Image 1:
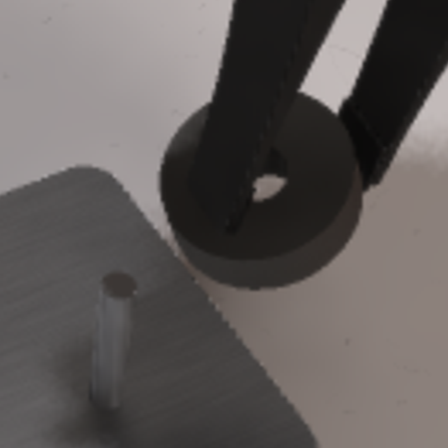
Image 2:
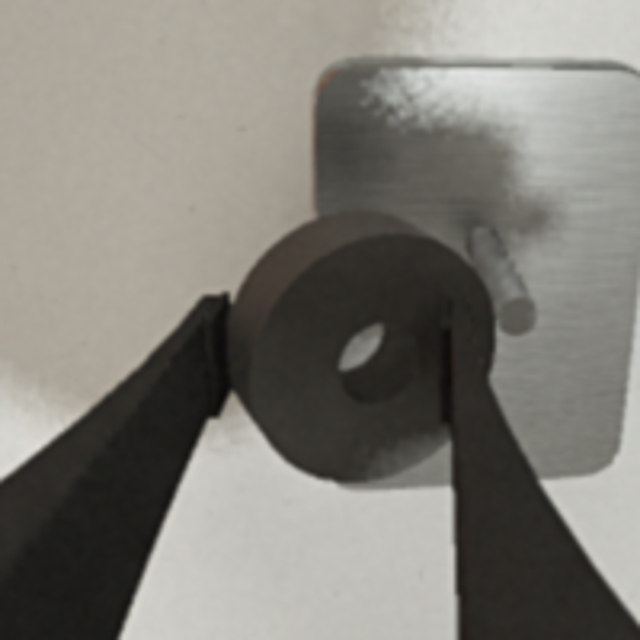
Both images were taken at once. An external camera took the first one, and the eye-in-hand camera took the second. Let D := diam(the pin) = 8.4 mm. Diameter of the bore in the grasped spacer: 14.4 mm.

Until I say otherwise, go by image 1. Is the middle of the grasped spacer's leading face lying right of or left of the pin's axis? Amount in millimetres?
right, 31.0 mm
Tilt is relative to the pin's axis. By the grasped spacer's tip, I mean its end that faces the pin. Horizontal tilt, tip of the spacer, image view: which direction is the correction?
Left
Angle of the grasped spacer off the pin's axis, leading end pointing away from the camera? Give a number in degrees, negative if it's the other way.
+14.5
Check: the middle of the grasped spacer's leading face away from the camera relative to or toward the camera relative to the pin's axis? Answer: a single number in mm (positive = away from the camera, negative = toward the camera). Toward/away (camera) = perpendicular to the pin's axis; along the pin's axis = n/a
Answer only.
+16.4
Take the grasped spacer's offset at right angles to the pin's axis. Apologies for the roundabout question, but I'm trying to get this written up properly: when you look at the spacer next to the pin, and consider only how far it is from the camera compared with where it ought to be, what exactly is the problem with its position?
It's too far from the camera
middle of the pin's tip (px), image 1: [118, 285]
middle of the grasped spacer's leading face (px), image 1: [266, 203]
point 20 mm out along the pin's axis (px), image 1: [125, 227]
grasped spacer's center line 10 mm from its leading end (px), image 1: [259, 181]
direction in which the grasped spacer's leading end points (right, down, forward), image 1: [0.21, 0.36, 0.91]
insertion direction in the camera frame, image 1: [-0.07, 0.55, 0.83]
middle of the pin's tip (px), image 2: [517, 317]
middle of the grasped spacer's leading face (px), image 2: [345, 332]
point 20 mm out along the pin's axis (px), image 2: [539, 364]
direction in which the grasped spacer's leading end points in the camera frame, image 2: [-0.53, -0.31, 0.79]
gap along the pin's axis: 16.7 mm
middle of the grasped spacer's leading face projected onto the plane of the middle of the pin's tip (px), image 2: [341, 293]
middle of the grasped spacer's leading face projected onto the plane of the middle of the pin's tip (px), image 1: [257, 252]
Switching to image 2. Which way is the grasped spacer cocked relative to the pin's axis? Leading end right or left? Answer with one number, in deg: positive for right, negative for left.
-20.2
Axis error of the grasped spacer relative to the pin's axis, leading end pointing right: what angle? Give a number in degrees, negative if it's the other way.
-20.2
